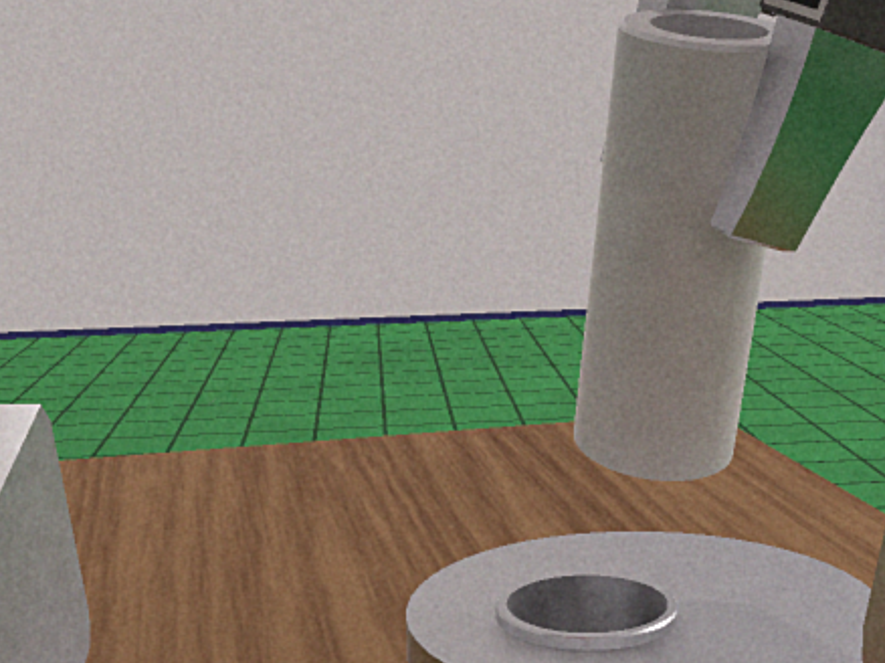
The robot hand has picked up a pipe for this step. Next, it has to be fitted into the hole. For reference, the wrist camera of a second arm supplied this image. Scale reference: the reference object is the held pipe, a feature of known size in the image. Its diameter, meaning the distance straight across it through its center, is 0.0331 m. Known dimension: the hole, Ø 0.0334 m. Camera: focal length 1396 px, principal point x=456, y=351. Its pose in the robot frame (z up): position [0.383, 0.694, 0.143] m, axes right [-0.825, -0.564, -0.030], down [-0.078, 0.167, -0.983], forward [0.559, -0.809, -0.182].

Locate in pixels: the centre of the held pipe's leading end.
x=652, y=441
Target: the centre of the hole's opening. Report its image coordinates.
x=586, y=602
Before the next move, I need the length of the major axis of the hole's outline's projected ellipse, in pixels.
161
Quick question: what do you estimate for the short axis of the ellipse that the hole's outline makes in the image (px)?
58
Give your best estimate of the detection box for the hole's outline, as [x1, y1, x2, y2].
[507, 575, 668, 632]
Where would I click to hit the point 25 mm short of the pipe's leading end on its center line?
x=667, y=331
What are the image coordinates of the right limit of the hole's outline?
x=668, y=603
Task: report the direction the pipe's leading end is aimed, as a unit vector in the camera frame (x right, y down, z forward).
[-0.06, 0.91, 0.41]
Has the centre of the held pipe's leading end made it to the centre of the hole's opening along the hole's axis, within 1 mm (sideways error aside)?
no
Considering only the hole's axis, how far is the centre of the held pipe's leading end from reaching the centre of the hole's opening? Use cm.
3.2 cm
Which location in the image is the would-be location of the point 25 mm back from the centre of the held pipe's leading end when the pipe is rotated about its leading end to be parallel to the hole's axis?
x=652, y=322
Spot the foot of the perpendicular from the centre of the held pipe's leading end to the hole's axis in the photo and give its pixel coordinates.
x=584, y=452
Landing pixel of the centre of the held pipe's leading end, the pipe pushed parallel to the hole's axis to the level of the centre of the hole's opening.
x=653, y=588
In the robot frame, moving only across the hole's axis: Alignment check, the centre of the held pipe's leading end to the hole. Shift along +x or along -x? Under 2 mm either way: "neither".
+x
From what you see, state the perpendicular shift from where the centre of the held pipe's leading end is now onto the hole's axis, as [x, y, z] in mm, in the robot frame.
[8.1, 14.4, 0.0]
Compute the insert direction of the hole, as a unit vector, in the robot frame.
[0.00, 0.00, -1.00]
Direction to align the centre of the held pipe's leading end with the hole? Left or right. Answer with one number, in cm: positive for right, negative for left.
-1.4
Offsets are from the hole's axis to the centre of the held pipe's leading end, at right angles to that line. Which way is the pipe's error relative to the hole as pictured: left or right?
Right
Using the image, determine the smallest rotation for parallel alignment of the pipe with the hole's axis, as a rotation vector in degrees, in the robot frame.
[9, 12, 0]
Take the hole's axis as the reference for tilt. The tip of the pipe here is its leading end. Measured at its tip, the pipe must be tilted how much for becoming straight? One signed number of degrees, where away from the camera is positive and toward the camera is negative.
-13°
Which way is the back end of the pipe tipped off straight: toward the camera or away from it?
The back end is tipped toward the camera.
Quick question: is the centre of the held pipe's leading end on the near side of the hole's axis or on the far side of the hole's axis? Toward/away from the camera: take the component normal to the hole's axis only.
far side
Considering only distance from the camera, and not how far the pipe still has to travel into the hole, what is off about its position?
It is too far from the camera
